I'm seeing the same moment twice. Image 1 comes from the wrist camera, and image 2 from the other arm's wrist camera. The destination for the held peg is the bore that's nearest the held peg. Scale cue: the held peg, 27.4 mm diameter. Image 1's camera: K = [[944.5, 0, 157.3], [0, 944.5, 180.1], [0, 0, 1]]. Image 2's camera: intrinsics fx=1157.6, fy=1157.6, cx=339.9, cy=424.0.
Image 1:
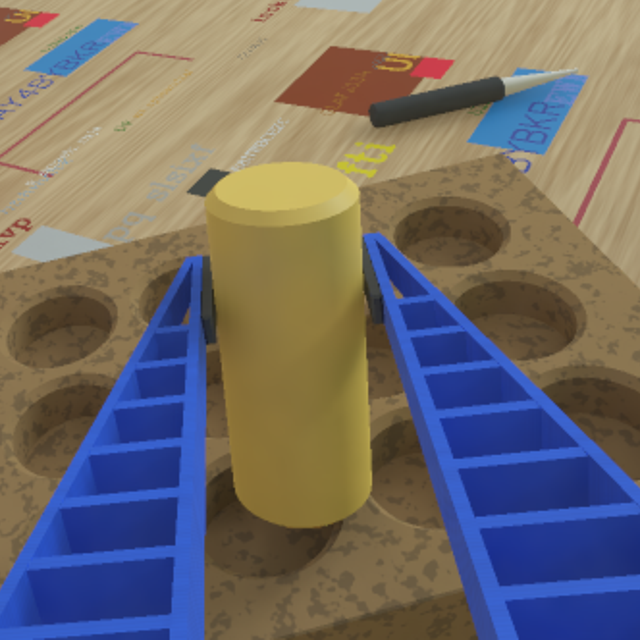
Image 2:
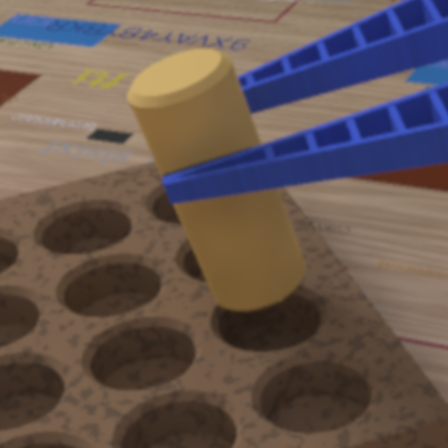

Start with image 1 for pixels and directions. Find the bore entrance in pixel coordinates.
(262, 507)

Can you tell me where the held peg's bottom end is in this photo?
(302, 487)

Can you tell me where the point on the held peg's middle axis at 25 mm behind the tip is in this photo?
(294, 381)

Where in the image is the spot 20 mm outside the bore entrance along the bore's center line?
(251, 440)

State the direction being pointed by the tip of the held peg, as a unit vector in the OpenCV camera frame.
[0.11, 0.93, 0.35]

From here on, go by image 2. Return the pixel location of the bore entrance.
(268, 315)

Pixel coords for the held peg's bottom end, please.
(261, 285)

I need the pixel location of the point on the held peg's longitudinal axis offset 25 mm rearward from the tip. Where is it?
(231, 211)

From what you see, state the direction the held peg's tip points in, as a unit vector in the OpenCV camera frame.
[0.28, 0.73, 0.63]

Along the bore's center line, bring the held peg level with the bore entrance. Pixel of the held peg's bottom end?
(263, 298)

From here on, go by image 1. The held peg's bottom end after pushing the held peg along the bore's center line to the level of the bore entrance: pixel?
(304, 502)

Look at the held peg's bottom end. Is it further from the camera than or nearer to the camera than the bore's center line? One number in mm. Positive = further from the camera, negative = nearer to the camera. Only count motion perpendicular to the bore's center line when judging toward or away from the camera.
0.2

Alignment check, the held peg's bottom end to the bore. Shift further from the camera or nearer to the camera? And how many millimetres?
nearer, 0.2 mm

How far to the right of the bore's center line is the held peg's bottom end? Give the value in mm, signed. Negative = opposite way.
8.6

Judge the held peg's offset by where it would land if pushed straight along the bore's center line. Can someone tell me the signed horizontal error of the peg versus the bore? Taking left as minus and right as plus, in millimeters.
+8.6 mm

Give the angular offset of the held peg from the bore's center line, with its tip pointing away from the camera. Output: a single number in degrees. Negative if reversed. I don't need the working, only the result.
-12
